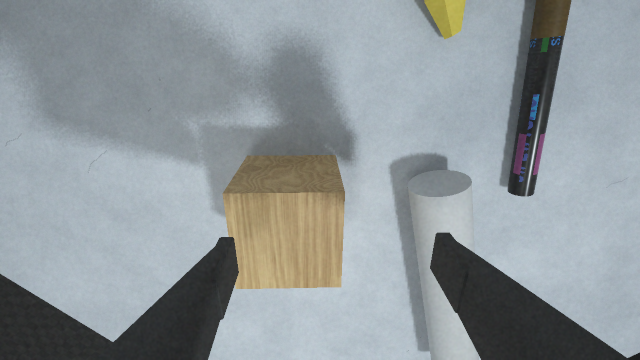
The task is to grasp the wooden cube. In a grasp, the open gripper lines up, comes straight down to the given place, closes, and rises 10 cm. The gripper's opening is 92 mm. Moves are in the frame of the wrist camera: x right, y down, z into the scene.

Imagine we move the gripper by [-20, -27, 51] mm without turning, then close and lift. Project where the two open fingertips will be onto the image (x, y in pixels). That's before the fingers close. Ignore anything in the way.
[227, 193] and [370, 190]

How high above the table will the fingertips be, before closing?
23 mm

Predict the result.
It's held firmly, and lifts cleanly.

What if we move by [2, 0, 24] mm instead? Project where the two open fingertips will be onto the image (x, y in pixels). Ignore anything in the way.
[252, 244] and [419, 240]

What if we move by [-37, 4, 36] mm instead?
[191, 246] and [347, 243]

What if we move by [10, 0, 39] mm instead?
[272, 238] and [424, 235]

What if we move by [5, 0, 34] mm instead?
[261, 240] and [419, 237]

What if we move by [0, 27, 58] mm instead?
[261, 273] and [399, 270]

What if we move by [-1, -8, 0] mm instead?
[234, 237] and [429, 233]

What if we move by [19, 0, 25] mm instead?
[283, 243] and [448, 240]
